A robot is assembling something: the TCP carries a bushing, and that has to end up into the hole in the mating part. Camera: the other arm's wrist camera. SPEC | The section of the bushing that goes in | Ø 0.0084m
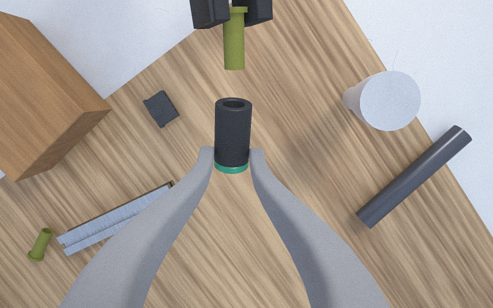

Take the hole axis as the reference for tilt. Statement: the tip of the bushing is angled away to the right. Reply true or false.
true

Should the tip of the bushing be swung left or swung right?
It should be swung left.

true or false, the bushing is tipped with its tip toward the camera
true

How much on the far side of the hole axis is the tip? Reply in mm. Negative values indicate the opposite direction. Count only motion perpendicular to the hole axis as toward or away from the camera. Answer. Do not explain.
1
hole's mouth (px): (233, 103)
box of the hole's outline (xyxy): [222, 99, 245, 107]
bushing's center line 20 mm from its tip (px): (233, 15)
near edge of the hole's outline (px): (233, 107)
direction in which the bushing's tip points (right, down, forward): [0.02, 0.93, 0.37]
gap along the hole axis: 14 mm
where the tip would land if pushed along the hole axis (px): (233, 102)
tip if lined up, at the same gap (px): (235, 69)
